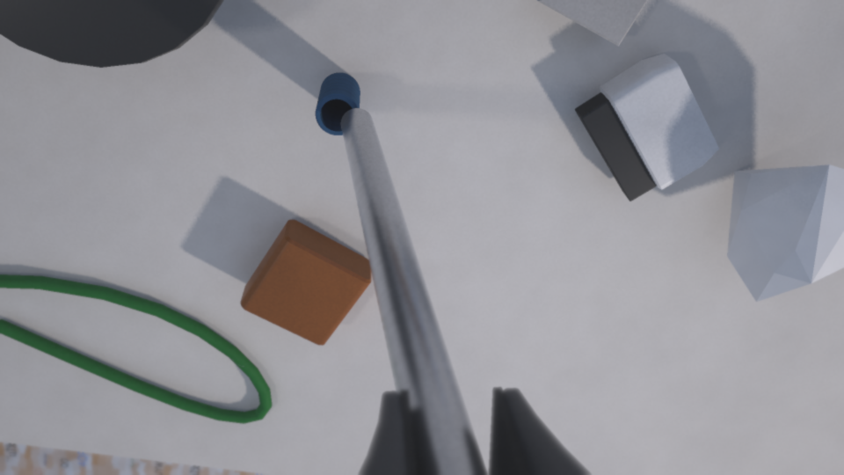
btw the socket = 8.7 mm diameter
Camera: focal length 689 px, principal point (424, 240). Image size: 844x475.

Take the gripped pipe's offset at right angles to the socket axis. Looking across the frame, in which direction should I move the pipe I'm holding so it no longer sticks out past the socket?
To the left.
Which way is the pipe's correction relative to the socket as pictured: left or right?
Left
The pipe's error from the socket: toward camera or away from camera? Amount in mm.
Away from camera, 0.8 mm.
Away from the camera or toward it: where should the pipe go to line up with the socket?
Toward it
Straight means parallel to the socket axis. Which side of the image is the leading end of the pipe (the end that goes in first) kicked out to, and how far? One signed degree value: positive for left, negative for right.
7°
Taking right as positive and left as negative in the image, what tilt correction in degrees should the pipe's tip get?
7°
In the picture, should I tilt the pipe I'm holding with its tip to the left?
No
